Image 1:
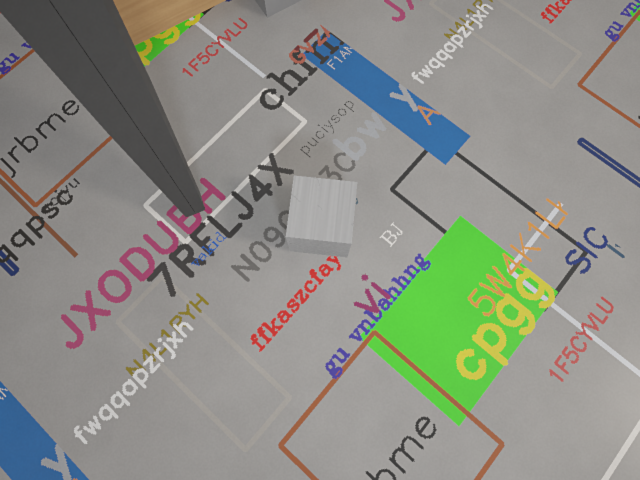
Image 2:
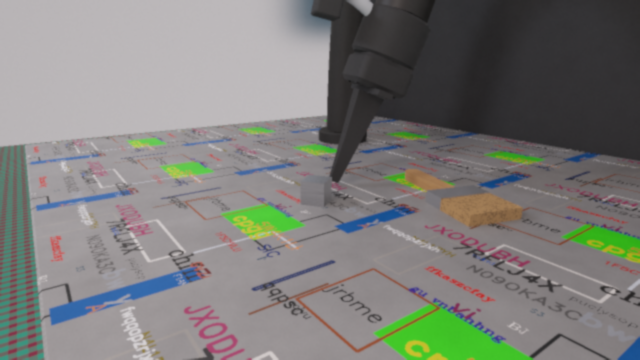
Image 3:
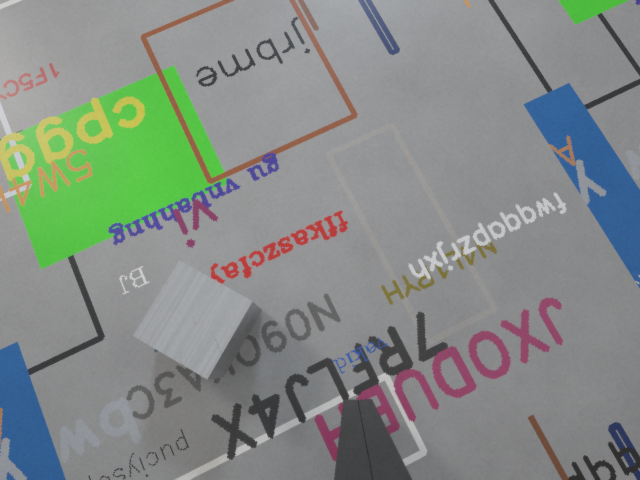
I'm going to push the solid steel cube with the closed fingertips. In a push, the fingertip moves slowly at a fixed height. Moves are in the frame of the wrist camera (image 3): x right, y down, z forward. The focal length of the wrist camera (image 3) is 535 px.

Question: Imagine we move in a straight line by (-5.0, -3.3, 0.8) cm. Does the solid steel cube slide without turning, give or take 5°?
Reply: No.

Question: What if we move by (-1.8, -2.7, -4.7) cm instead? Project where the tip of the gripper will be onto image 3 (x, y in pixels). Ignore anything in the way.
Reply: (295, 363)
